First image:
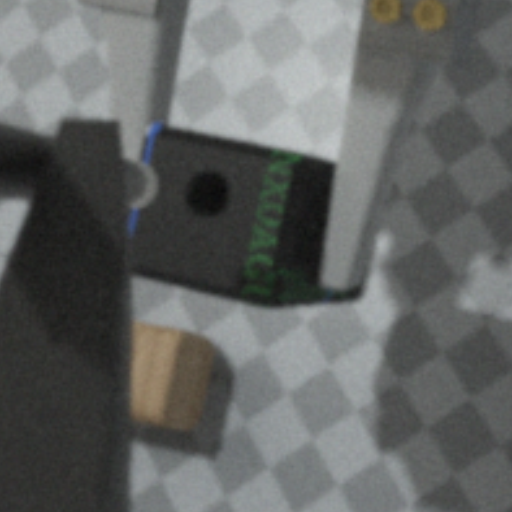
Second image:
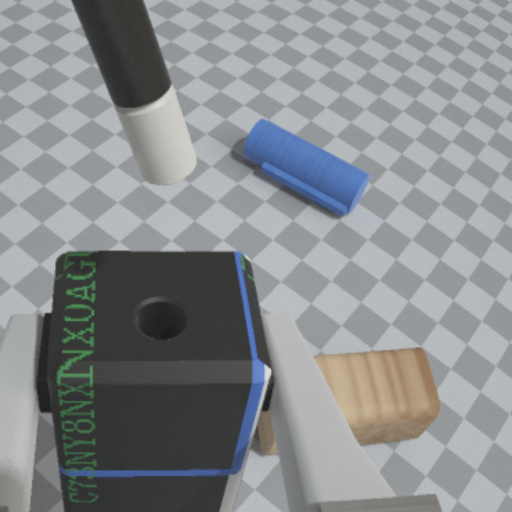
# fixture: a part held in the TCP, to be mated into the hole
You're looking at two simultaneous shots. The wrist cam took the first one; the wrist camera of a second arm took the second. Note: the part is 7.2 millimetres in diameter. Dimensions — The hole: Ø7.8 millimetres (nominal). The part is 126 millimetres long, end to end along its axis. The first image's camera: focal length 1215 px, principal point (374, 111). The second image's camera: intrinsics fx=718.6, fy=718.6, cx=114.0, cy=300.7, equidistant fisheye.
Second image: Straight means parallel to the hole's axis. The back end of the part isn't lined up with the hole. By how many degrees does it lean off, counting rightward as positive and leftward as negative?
-18°

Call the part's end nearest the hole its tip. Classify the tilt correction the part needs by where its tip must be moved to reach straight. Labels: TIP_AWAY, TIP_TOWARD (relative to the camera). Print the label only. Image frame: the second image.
TIP_TOWARD

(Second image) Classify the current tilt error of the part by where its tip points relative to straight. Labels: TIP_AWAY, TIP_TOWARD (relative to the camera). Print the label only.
TIP_AWAY

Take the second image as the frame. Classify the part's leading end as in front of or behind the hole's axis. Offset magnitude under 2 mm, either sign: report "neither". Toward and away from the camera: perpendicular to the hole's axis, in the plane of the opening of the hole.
neither

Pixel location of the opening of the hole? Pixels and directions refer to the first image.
(207, 194)

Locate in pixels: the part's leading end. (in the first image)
(135, 185)

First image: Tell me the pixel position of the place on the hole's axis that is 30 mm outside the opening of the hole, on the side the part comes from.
(125, 183)

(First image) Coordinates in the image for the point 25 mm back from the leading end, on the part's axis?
(103, 179)

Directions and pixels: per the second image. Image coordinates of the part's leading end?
(170, 171)

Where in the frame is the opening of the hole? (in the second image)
(161, 317)

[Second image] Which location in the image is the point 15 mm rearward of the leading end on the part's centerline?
(134, 72)

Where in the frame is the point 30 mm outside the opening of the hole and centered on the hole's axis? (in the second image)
(172, 150)

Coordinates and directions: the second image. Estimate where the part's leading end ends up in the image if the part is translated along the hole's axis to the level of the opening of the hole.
(161, 317)

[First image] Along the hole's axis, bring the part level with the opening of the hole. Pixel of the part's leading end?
(207, 194)
